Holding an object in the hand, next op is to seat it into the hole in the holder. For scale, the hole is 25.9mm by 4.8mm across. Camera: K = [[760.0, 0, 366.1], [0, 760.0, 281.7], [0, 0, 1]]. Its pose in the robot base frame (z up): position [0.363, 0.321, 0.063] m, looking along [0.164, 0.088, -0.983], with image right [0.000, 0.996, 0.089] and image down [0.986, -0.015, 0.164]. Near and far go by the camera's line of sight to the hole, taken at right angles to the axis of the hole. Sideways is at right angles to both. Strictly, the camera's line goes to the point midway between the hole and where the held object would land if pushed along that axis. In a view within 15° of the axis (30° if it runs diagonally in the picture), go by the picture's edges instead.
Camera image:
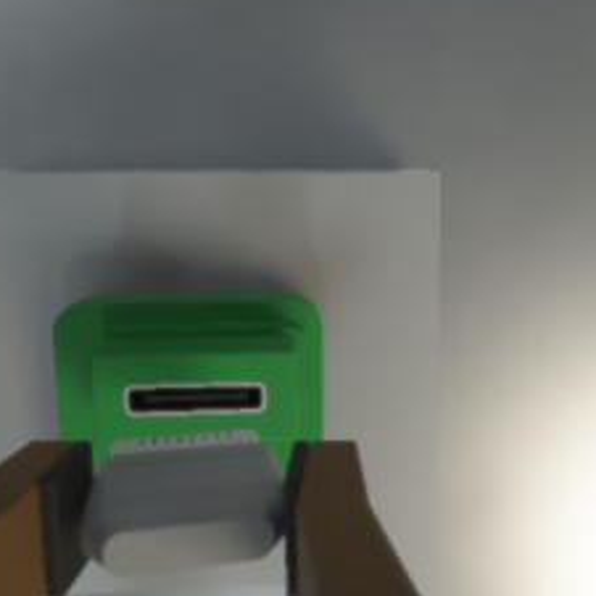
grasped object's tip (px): [186, 445]
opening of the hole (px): [195, 398]
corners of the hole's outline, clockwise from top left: [127, 388], [261, 385], [262, 408], [129, 412]
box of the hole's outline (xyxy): [127, 385, 262, 412]
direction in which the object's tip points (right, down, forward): [-0.24, -0.16, 0.96]
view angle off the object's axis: 21°
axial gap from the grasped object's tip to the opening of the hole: 12.9 mm
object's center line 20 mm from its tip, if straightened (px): [167, 493]
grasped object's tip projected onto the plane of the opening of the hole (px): [195, 420]
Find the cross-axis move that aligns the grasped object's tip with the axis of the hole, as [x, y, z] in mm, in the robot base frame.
[-4.5, 0.2, 0.0]
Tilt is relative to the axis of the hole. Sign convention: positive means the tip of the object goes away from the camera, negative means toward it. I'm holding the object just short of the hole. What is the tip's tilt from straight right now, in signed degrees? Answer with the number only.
4
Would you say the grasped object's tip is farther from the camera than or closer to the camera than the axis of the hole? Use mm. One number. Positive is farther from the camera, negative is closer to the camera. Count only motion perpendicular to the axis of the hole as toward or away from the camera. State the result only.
4.2
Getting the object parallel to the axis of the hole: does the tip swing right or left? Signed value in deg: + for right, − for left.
8
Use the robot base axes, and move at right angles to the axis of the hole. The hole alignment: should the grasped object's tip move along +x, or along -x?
-x
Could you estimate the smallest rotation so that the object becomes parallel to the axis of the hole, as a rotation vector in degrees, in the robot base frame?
[9, 0, 0]
